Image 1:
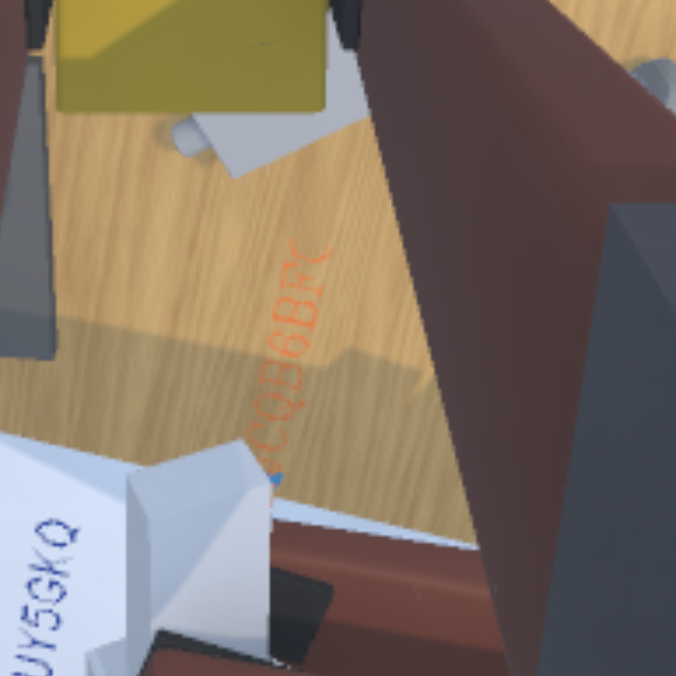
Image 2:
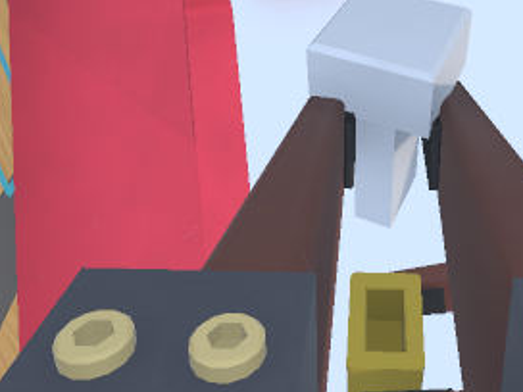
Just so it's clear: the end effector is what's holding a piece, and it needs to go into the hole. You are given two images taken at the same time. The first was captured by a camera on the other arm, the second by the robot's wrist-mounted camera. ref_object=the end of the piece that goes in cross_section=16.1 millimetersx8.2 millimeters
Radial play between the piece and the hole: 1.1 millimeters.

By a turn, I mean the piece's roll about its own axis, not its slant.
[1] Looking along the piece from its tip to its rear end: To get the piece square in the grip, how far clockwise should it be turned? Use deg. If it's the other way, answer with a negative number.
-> 22
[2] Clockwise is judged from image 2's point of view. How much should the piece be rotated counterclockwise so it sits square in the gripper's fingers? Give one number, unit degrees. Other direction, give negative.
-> 22
